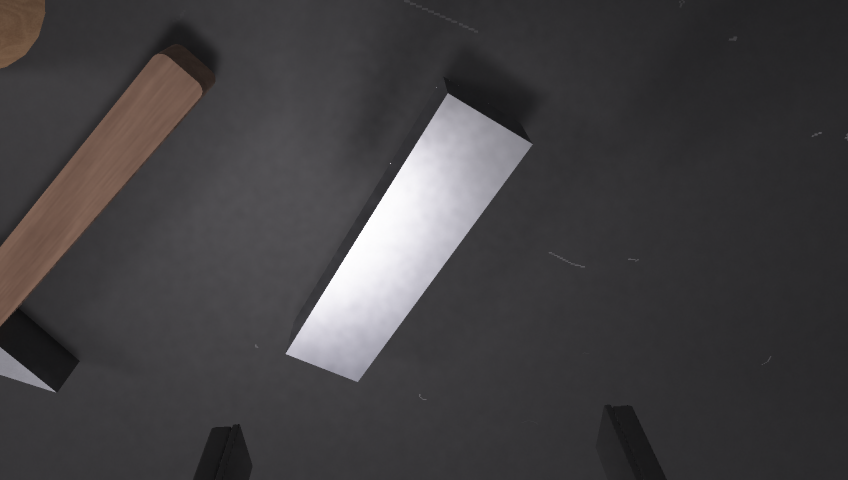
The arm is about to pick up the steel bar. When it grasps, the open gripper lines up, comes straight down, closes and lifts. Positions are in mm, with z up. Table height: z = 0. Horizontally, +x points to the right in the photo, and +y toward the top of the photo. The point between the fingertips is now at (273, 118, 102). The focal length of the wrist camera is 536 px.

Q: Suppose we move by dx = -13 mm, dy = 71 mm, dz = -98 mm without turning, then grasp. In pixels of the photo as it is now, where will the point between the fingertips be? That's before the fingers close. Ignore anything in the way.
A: (375, 75)

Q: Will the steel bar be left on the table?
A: Yes
